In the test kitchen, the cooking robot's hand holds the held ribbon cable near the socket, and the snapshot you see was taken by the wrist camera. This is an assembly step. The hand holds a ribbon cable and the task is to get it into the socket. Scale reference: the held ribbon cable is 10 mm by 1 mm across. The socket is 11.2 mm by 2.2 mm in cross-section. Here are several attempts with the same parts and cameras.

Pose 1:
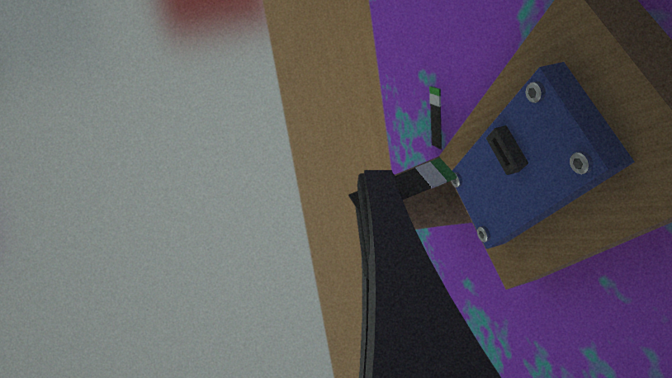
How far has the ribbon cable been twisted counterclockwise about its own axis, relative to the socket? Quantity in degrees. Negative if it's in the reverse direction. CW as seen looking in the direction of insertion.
19
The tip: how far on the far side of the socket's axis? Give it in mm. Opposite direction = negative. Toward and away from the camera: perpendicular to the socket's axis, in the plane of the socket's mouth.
-1.8
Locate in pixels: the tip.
x=448, y=167

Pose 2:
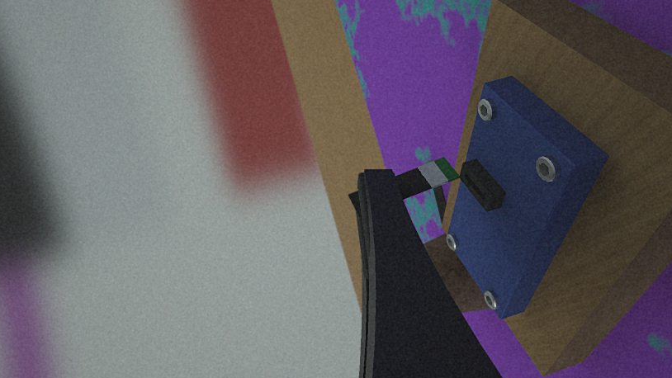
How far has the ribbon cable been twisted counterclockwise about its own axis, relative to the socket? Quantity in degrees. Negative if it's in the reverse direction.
0
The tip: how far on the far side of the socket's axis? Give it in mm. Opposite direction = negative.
8.6
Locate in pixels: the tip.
x=451, y=167

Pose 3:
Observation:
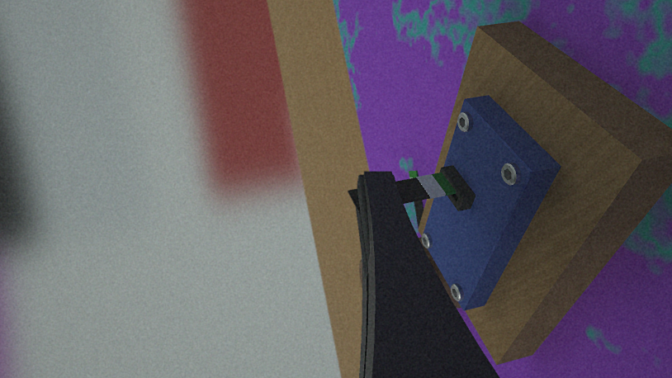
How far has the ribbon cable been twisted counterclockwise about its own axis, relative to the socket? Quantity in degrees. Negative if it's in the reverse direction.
0
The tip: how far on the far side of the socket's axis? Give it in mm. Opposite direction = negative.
-5.3
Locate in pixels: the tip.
x=448, y=182

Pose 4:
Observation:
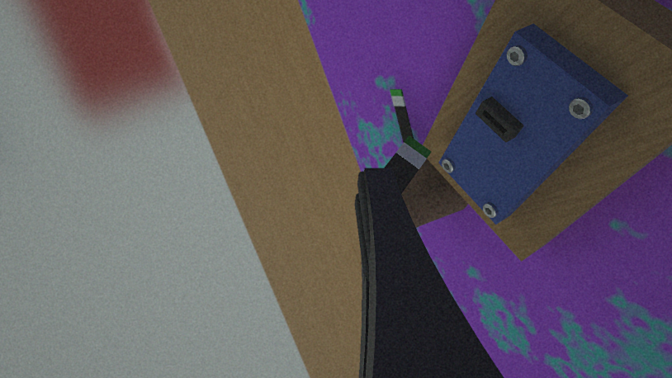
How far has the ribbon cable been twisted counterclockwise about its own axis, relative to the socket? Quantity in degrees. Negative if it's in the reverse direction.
-9
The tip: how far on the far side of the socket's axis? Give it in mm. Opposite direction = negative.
8.9
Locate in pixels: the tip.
x=419, y=144

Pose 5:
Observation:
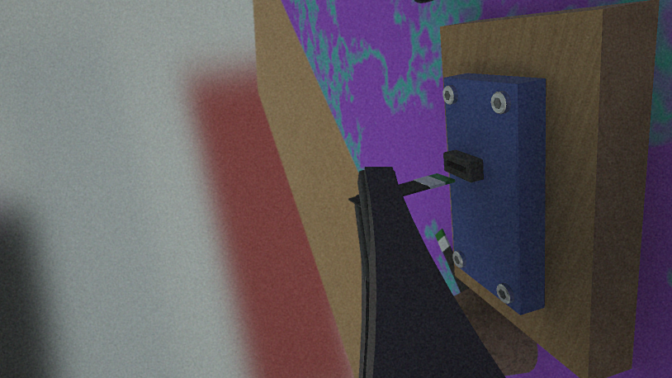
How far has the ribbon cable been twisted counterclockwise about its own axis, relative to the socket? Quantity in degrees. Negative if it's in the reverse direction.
1
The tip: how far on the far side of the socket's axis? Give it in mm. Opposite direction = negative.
3.4
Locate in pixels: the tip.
x=445, y=177

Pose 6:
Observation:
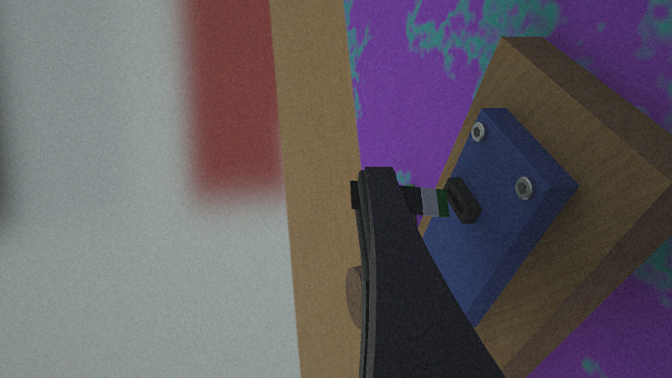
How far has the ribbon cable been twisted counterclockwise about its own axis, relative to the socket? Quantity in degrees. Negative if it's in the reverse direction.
-26
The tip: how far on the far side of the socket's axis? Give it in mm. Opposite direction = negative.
1.2
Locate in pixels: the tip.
x=446, y=203
